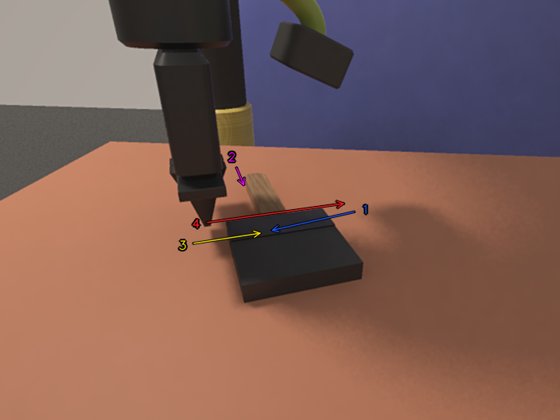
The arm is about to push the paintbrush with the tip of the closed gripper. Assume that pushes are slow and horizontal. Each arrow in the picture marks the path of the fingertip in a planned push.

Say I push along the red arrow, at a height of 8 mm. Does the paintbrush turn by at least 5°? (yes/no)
yes
